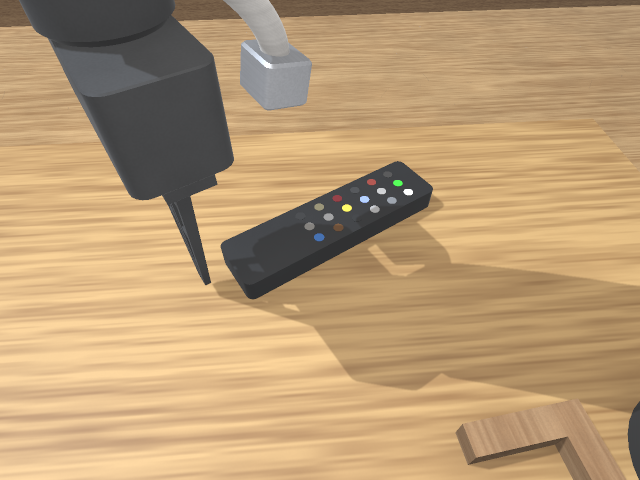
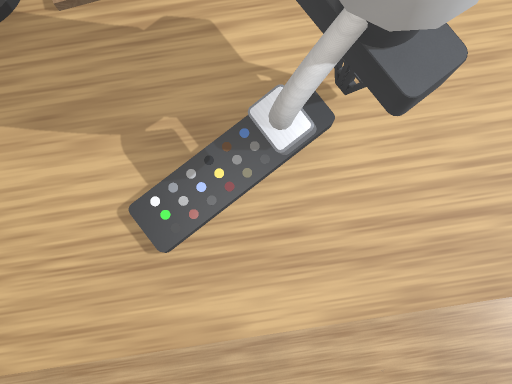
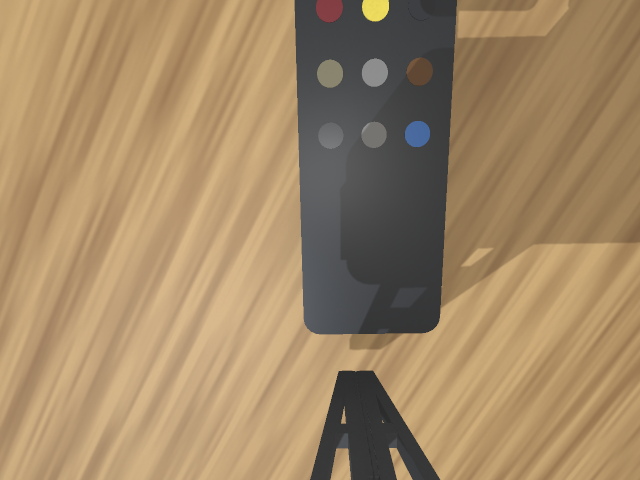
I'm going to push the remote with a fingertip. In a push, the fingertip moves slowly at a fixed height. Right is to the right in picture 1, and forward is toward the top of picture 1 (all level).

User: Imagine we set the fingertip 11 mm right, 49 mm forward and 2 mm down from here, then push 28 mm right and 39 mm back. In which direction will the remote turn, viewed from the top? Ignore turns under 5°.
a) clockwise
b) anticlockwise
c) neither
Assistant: b
